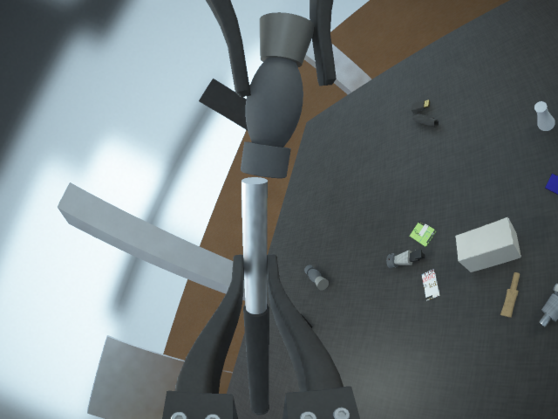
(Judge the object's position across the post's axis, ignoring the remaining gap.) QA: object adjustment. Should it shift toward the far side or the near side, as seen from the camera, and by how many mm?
Far side, 11.4 mm

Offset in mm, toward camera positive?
11.4 mm

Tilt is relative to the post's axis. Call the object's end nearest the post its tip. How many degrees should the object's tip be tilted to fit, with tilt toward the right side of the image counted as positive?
8°

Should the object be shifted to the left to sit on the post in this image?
Yes

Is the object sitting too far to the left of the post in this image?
No

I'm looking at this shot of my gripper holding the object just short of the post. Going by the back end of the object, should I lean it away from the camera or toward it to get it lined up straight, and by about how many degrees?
Toward the camera, 7°

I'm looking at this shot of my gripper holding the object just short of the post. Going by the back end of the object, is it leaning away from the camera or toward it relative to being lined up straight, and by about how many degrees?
Away from the camera, 7°
